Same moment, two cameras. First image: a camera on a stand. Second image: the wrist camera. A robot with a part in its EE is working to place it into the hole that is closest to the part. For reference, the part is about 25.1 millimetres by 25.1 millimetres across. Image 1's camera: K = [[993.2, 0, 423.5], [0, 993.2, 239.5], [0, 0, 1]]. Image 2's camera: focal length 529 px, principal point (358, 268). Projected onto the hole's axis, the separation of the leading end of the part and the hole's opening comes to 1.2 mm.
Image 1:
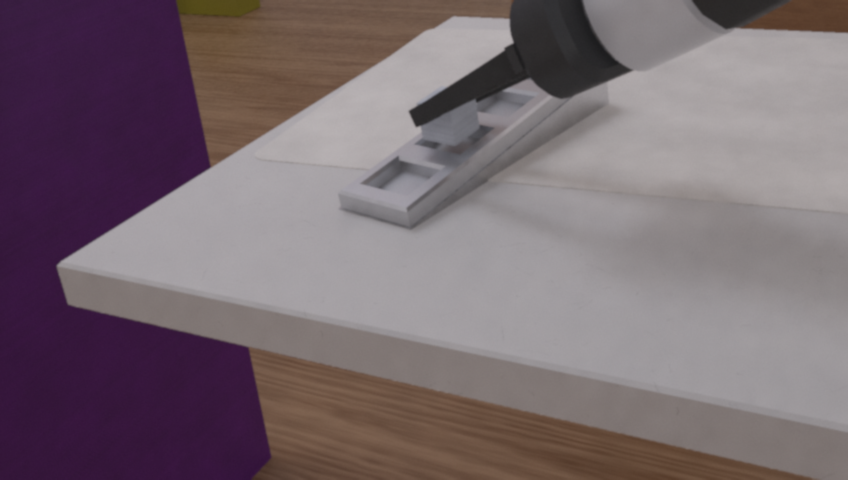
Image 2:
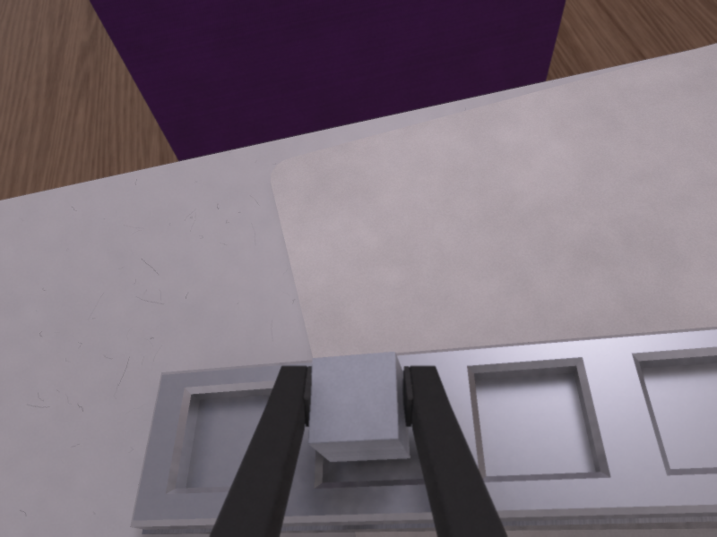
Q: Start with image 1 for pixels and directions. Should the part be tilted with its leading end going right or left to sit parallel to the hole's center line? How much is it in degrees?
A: 0°
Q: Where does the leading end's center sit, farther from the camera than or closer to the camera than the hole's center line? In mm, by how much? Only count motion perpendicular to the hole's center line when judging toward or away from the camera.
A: 1.2 mm farther
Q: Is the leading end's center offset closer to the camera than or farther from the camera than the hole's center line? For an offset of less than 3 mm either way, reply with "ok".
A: ok
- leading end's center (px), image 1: (451, 133)
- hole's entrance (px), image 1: (454, 135)
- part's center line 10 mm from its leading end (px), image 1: (448, 119)
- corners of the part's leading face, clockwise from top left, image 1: (422, 139), (447, 121), (479, 128), (455, 146)
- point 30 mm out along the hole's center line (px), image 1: (446, 91)
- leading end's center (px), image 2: (369, 419)
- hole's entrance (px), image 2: (370, 426)
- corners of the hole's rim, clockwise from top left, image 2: (324, 382), (417, 375), (423, 477), (320, 481)
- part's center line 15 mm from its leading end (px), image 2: (359, 406)
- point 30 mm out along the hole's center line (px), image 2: (349, 398)
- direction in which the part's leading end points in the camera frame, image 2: [0.20, 0.51, 0.83]
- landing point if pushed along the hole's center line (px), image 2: (369, 420)
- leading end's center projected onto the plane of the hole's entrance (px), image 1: (451, 135)
